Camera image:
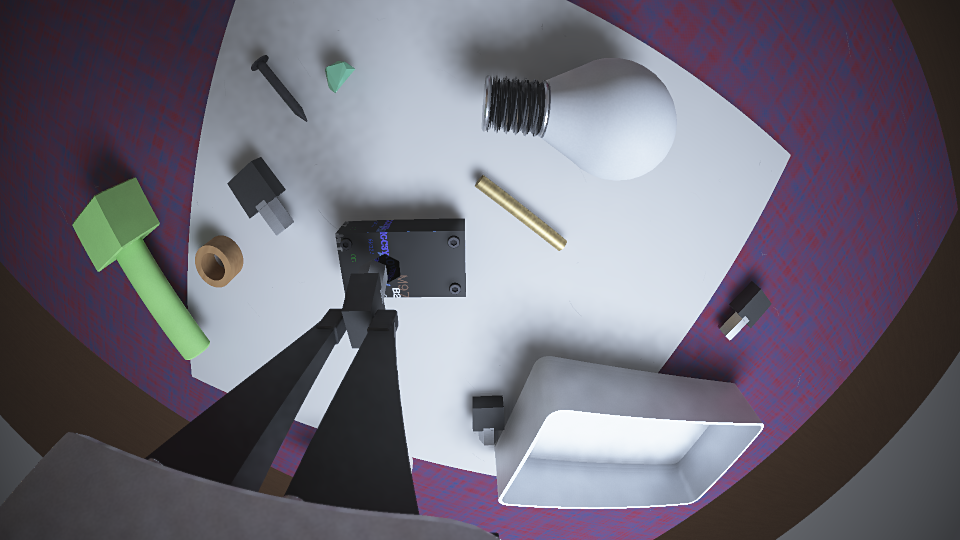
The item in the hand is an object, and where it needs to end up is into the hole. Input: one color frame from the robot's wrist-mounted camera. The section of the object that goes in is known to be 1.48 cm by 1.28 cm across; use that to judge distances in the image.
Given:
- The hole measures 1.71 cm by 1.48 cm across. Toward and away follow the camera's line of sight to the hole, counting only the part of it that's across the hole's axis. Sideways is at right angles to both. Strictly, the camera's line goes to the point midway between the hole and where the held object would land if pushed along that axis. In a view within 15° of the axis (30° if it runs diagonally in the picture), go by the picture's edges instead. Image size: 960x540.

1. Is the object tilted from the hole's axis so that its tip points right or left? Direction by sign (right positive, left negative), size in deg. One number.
-6
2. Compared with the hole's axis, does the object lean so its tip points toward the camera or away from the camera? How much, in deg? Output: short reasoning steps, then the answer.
If it were straight, the object would be seen about 30° from end-on
It's seen about 37° from end-on
Its tail end leans 37 - 30 = 7° away from the camera, so its tip points toward the camera
=> Toward, 7°
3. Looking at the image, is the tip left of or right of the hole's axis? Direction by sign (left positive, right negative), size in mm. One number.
4.9
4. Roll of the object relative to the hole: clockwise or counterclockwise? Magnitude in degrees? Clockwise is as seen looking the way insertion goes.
0°
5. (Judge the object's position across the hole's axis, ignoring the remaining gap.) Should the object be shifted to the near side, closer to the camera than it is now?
No
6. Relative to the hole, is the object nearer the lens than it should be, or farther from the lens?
Nearer
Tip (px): (374, 271)
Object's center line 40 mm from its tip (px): (361, 328)
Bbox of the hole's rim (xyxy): [371, 254, 400, 282]
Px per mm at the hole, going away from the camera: 1.7
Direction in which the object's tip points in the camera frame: [-0.08, -0.58, 0.81]
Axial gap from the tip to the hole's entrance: 12.5 mm
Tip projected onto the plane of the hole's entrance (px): (379, 260)
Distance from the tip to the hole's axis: 5.7 mm
